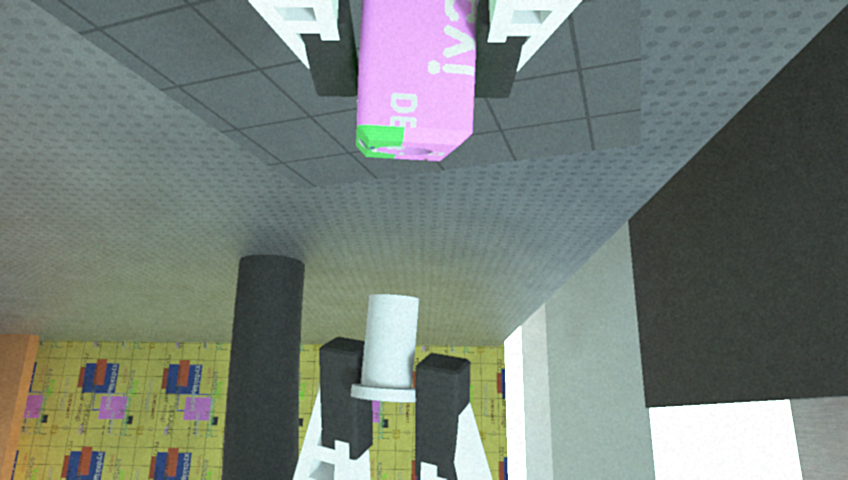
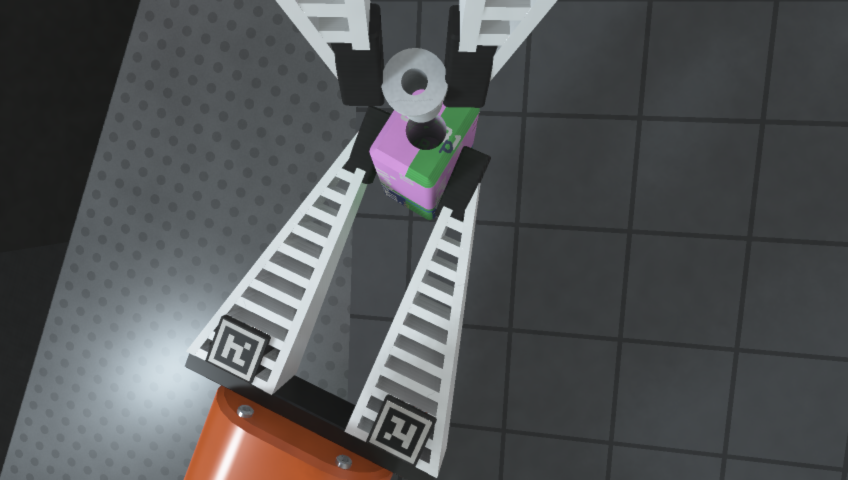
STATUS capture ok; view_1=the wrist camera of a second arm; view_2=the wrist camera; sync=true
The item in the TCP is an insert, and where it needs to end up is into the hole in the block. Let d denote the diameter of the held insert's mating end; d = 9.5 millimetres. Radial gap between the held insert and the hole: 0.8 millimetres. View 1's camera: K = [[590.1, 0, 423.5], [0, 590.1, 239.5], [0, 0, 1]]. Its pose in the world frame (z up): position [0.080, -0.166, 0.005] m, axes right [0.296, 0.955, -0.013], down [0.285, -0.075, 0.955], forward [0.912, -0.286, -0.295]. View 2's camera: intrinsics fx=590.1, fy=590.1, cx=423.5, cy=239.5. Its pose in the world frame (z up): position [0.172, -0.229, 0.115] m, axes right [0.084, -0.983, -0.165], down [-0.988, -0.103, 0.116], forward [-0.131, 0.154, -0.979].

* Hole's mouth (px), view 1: [404, 150]
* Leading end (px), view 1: [394, 297]
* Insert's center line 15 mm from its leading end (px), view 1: [387, 377]
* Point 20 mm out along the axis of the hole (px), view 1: [400, 252]
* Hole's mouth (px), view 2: [426, 130]
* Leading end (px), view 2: [421, 101]
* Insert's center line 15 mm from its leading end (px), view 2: [416, 86]
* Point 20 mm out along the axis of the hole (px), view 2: [424, 102]
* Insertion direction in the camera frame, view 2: [0.02, 0.15, 0.99]
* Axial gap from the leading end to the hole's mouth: 29 mm
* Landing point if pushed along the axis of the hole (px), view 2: [424, 141]
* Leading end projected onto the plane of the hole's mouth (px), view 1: [400, 148]
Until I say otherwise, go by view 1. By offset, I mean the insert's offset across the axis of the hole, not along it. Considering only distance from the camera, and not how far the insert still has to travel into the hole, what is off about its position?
It is too close to the camera
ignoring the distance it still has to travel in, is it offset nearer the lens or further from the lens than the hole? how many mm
nearer the lens, 3 mm
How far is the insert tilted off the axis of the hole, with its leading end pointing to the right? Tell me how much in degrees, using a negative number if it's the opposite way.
2
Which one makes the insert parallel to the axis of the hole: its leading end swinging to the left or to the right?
Left
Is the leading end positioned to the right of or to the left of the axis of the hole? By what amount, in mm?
Left, 1 mm
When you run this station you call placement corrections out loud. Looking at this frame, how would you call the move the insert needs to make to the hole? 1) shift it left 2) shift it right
2
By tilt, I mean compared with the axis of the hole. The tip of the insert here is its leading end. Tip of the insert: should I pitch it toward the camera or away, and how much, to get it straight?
Toward, 11°
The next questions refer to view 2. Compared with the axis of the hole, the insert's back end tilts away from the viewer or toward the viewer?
Toward
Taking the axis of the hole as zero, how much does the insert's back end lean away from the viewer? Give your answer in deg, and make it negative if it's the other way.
-11
